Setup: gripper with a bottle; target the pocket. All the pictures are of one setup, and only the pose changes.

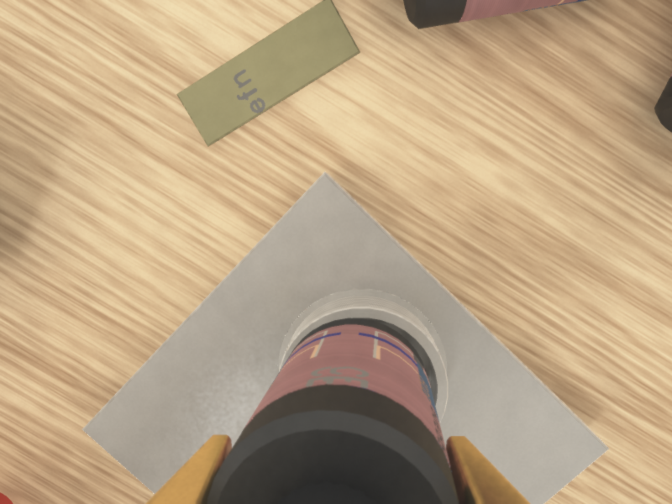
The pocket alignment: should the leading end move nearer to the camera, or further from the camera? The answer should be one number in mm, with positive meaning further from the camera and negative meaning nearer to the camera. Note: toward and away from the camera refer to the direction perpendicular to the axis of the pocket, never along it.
1.4
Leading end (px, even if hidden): (355, 387)
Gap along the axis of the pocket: 1.3 mm

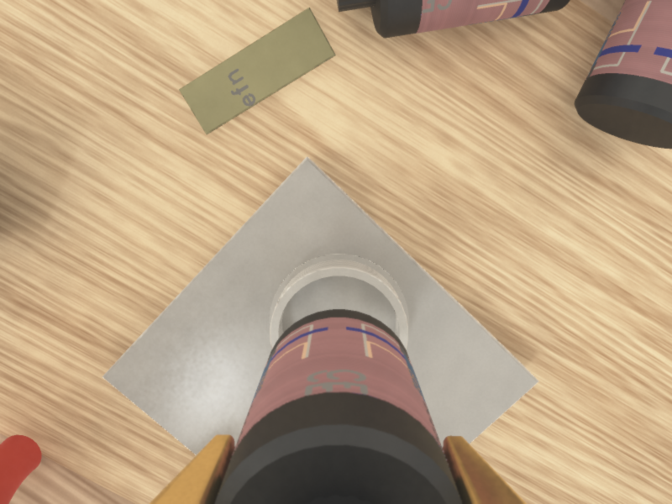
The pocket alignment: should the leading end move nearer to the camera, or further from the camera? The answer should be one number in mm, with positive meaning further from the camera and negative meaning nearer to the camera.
0.0
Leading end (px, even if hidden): (338, 376)
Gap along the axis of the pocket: 33.0 mm

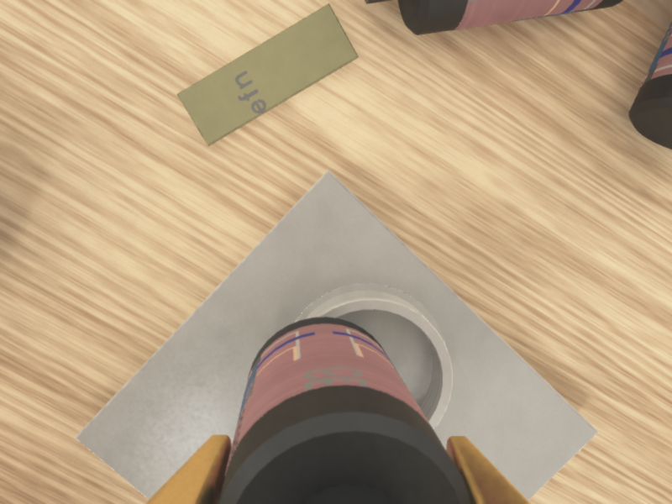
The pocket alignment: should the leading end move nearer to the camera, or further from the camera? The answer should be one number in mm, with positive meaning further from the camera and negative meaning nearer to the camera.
2.2
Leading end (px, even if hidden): (321, 385)
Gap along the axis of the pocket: 3.3 mm

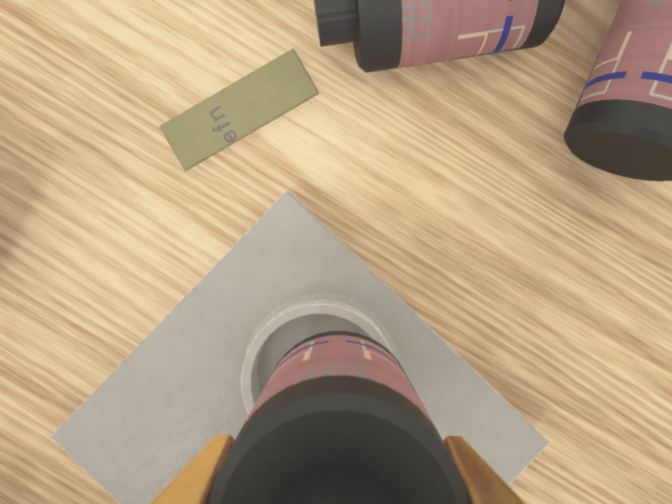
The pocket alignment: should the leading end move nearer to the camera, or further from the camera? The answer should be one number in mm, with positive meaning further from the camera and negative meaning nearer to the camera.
-1.3
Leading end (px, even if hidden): (338, 401)
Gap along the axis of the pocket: 13.0 mm

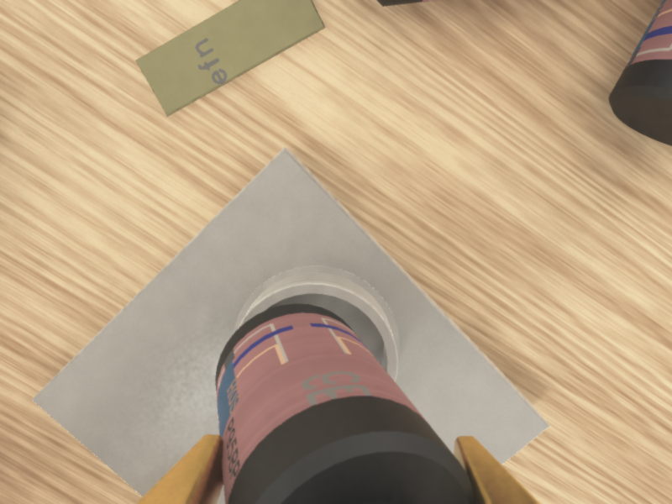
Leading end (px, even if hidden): (290, 370)
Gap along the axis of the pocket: 5.4 mm

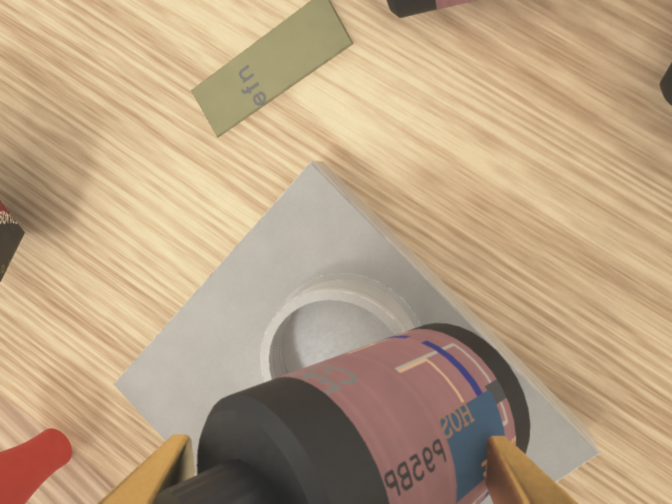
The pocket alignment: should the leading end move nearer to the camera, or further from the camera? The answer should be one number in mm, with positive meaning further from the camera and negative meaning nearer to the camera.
10.2
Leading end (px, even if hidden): (455, 399)
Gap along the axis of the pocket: 12.4 mm

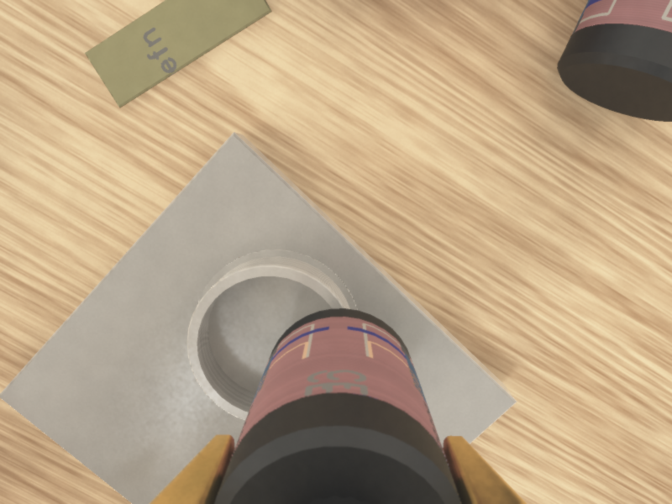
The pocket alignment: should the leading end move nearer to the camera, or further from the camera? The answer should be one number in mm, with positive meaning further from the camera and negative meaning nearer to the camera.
-2.7
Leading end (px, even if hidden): (340, 375)
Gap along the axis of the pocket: 4.5 mm
